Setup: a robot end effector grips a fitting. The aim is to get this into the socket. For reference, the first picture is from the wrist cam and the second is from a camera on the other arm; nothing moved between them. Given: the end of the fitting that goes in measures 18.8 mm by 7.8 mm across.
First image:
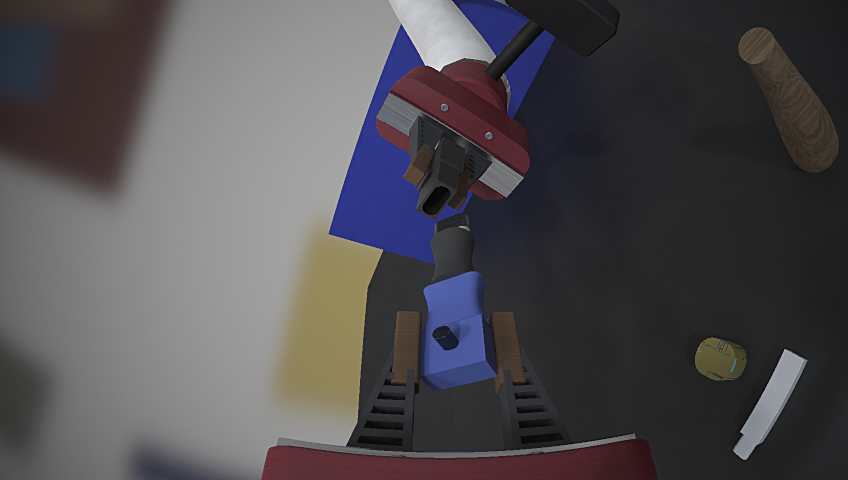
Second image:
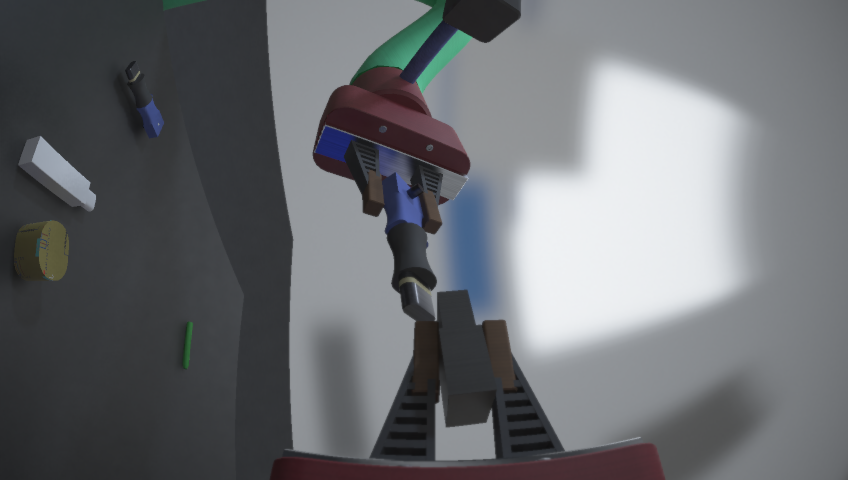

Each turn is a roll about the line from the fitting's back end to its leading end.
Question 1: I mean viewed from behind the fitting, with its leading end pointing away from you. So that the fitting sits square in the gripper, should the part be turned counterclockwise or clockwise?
clockwise
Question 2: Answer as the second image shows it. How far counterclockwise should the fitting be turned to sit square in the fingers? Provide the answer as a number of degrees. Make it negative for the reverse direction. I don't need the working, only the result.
27.4
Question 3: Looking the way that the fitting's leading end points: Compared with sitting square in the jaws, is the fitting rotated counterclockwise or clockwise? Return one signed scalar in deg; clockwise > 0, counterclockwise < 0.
-27.4
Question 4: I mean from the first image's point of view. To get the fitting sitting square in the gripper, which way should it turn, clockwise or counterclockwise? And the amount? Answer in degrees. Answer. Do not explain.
clockwise, 27.4 degrees
